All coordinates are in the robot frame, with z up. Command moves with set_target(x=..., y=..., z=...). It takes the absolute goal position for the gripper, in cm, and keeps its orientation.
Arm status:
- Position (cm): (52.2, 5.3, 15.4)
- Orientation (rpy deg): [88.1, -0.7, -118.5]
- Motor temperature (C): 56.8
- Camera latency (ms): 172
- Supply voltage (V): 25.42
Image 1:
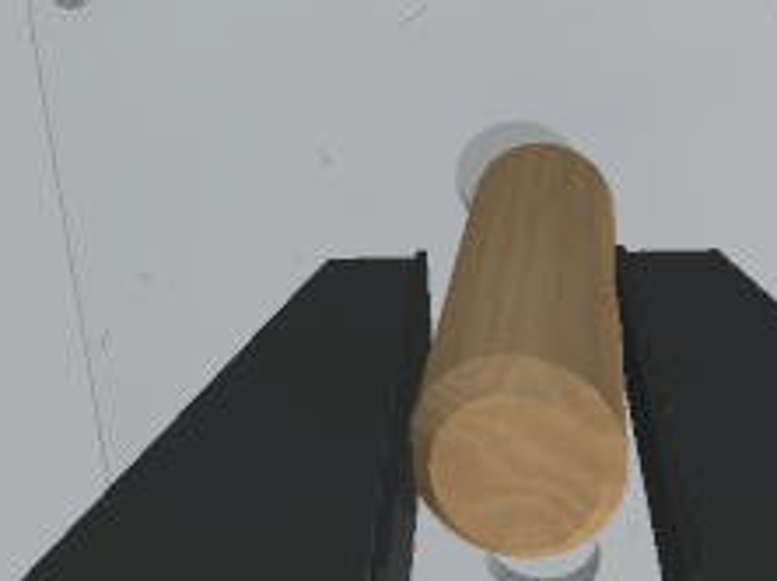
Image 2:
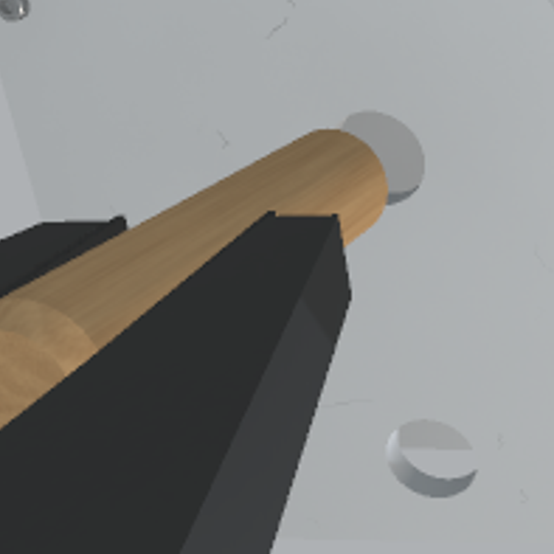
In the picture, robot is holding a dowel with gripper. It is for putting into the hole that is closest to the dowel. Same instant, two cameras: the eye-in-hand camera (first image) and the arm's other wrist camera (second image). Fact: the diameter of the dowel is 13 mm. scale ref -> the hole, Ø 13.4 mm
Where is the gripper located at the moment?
(52.2, 5.3, 15.4)
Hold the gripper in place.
set_target(x=52.2, y=5.3, z=15.4)
